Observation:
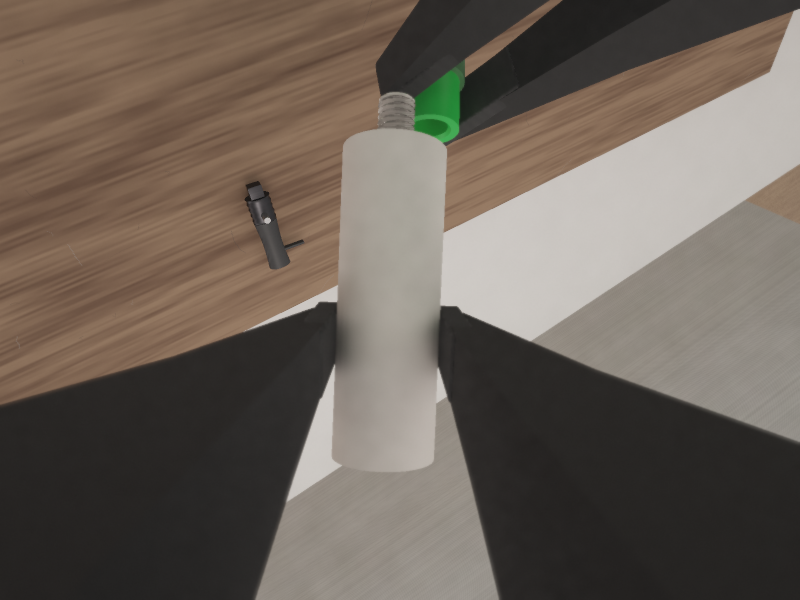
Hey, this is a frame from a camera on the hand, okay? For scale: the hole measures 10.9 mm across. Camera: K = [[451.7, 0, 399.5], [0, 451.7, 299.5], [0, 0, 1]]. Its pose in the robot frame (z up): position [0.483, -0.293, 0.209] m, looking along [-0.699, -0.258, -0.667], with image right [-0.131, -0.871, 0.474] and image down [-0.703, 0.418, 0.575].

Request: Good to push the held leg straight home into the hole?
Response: Not yet. Swing the held leg's rear end 4 deg to the near side, pivoting on its leading end. Shift the held leg 9.4 mm right and 15.8 mm to the far side. Then guide it straight in.

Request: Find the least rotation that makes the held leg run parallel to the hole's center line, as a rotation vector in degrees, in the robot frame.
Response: [1, 3, -2]

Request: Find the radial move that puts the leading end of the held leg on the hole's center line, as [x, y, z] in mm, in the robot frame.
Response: [-13.7, -11.4, -4.4]

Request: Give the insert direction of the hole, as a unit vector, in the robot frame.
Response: [0.60, -0.48, -0.64]

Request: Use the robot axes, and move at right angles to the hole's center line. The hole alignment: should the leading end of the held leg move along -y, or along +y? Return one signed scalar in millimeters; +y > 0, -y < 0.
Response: -11.4
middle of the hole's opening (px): [429, 130]
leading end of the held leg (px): [397, 101]
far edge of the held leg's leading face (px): [397, 109]
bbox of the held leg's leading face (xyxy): [379, 91, 415, 109]
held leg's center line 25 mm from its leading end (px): [393, 193]
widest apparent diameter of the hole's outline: 36 px
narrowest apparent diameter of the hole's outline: 18 px
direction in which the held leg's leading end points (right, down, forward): [0.04, -1.00, 0.07]
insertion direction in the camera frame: [0.03, -0.99, 0.13]

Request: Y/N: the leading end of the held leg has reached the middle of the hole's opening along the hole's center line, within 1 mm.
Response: yes
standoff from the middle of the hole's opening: 0.4 mm
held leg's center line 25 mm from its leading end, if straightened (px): [394, 191]
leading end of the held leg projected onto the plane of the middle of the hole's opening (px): [397, 99]
